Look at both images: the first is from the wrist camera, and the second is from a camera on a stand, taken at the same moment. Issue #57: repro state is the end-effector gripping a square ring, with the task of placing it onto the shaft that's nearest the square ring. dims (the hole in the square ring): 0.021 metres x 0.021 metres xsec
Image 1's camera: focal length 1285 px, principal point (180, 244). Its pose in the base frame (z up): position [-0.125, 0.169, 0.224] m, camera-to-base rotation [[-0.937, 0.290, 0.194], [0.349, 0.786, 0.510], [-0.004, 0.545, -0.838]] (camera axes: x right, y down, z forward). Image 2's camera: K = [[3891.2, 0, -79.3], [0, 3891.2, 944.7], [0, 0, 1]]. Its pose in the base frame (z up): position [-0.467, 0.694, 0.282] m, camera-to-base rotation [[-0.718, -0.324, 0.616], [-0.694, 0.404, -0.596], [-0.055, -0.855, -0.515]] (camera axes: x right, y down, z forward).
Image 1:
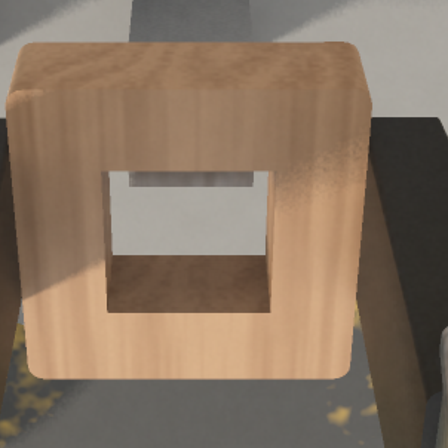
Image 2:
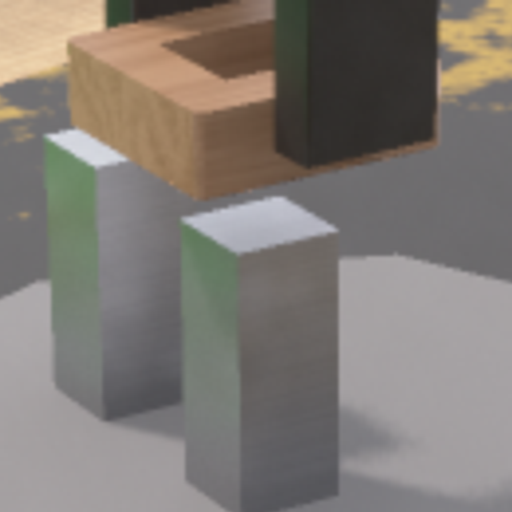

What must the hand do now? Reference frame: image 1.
It's lined up and straight, so push it straight on.
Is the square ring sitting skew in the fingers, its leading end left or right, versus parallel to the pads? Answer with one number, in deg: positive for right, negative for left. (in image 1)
0
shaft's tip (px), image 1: (191, 131)
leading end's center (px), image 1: (188, 189)
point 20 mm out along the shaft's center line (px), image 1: (191, 204)
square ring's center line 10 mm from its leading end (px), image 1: (188, 229)
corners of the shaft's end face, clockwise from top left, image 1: (125, 73), (256, 73), (253, 186), (129, 186)
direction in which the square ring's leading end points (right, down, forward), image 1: [0.00, -0.55, 0.84]
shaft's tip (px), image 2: (259, 224)
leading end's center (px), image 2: (252, 134)
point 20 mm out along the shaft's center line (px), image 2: (257, 100)
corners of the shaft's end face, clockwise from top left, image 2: (179, 219), (280, 195), (339, 230), (237, 254)
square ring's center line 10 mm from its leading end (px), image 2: (251, 71)
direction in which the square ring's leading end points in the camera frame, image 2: [0.06, 0.86, 0.52]
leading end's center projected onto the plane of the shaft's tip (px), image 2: (253, 225)
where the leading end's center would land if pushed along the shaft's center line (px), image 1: (188, 136)
